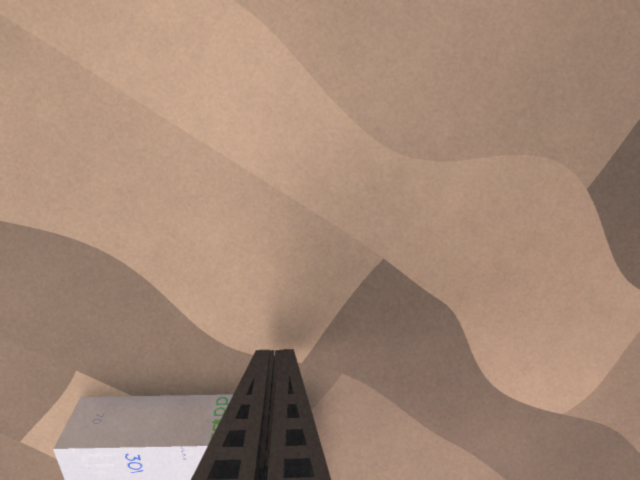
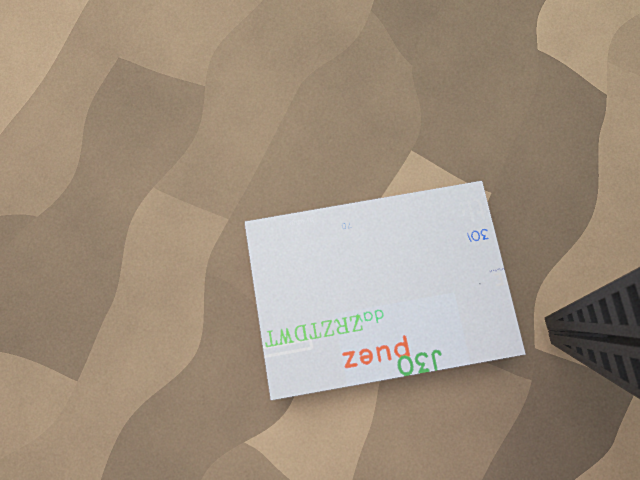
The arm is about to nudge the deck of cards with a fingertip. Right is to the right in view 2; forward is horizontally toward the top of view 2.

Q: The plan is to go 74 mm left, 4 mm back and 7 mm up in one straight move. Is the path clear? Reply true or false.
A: false
